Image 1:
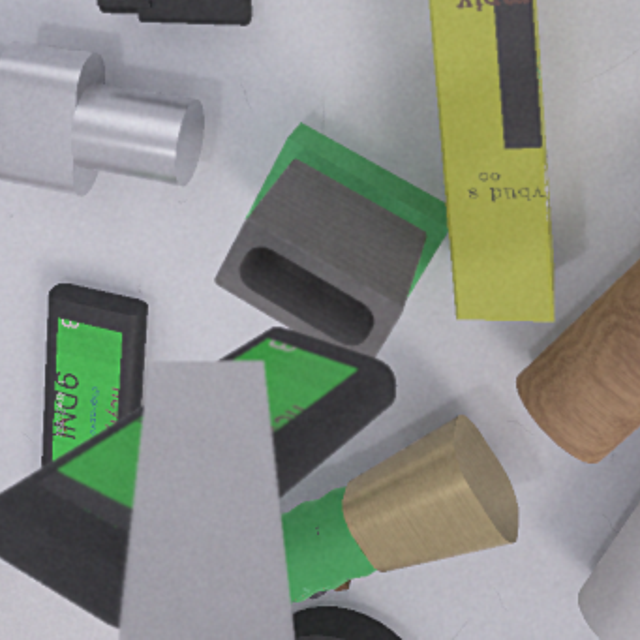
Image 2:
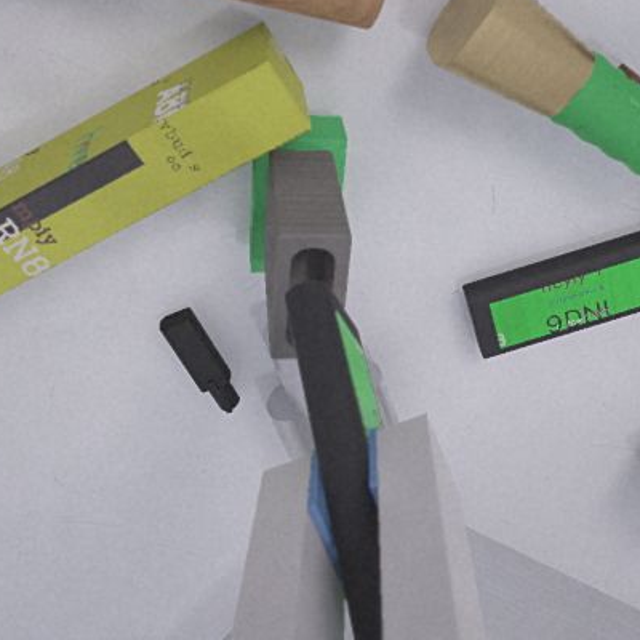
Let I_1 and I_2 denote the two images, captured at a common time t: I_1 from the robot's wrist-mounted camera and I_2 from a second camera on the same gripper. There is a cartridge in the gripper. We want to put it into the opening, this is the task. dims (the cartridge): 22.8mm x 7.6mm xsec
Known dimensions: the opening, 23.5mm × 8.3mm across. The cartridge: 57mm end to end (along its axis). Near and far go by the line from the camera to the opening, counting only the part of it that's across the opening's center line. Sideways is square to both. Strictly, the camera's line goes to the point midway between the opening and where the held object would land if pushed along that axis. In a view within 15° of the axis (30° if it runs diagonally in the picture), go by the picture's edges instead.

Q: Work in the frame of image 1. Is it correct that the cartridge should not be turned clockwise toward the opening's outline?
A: No
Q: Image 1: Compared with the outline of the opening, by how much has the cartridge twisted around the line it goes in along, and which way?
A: Anticlockwise, 26.0°.
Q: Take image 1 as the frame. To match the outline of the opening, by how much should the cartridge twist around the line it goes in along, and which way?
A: Clockwise, 26.0°.
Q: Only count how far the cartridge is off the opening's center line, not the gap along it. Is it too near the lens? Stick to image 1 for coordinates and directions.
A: No
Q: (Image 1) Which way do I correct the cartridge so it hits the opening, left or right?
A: left
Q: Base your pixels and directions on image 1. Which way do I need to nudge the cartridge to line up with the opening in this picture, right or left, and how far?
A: Left, 7.8 mm
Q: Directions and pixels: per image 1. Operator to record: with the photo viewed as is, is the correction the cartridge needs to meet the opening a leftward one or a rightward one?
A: Leftward
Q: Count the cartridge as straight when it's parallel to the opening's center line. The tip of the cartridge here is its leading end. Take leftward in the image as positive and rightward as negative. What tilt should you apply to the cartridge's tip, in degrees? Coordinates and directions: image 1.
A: 19.2°
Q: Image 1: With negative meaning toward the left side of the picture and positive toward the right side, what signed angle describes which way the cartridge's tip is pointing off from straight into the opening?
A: +19.2°
